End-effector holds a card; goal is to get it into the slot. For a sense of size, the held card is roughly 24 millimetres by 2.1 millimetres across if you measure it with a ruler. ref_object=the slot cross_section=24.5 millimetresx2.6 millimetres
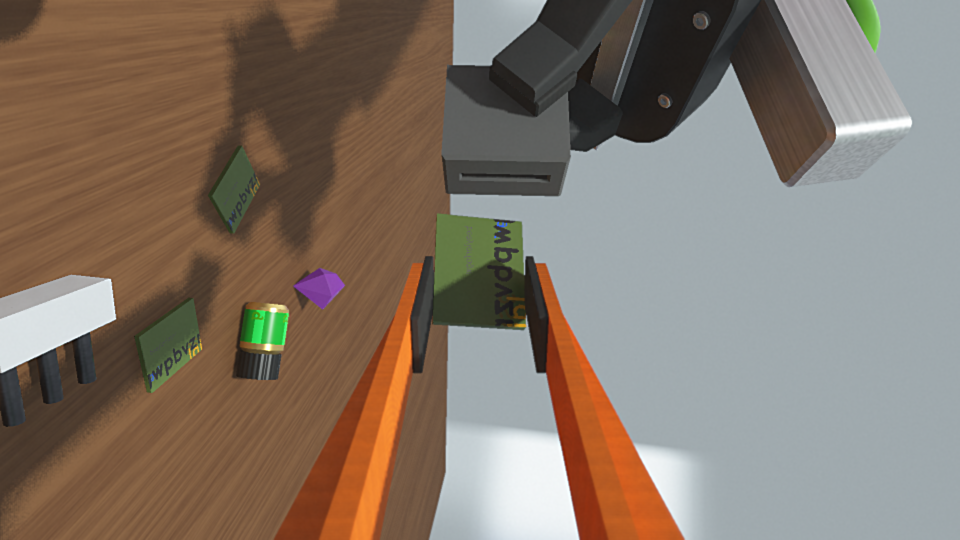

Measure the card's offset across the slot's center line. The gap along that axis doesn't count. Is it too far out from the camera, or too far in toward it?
Too far out from the camera, 2.7 mm.
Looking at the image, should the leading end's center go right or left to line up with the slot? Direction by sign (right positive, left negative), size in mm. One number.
6.9
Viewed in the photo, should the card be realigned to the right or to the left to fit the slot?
Right
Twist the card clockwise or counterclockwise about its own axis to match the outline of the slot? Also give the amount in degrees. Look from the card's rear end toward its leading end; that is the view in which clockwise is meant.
10° counterclockwise
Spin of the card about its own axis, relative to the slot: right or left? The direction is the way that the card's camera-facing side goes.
right
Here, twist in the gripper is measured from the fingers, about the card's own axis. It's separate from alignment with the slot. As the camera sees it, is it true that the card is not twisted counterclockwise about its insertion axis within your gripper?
Yes
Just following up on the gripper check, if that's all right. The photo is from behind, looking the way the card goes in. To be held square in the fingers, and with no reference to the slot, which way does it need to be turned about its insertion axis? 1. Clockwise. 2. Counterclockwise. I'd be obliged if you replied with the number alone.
2
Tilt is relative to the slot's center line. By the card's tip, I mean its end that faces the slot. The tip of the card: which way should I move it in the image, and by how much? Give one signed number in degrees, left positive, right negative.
-2°
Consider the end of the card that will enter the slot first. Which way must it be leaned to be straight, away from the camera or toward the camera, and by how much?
Toward the camera, 3°
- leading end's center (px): (479, 218)
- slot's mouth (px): (504, 177)
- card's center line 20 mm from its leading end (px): (479, 283)
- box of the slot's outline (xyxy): [461, 174, 548, 181]
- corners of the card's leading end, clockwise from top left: (437, 212), (522, 220), (520, 224), (436, 216)
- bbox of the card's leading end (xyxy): [436, 212, 522, 224]
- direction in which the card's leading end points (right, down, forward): [0.00, -0.90, 0.45]
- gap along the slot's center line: 11.8 mm
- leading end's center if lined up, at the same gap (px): (504, 214)
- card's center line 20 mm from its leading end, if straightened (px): (477, 285)
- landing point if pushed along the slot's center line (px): (480, 182)
